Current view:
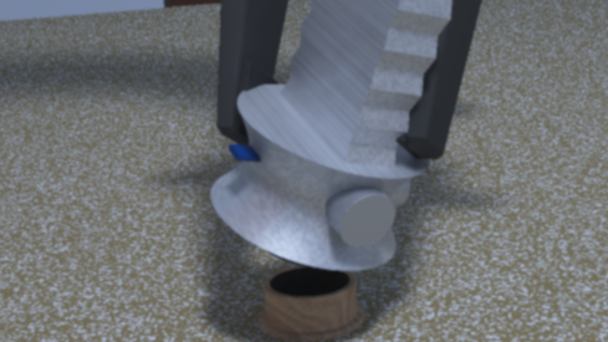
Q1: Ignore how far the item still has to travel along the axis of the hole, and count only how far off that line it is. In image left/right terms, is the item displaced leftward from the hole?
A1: Yes
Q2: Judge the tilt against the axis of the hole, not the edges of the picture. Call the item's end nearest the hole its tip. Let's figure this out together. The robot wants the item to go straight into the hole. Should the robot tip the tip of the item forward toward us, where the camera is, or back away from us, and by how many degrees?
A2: Forward toward us, 9 degrees.
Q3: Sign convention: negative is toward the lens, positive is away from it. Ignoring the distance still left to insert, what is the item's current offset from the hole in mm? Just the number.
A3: -8.4
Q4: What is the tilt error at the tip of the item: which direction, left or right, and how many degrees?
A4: Left, 20°
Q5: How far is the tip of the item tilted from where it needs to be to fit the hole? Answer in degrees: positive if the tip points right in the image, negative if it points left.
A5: -20°
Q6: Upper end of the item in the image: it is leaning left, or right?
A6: right
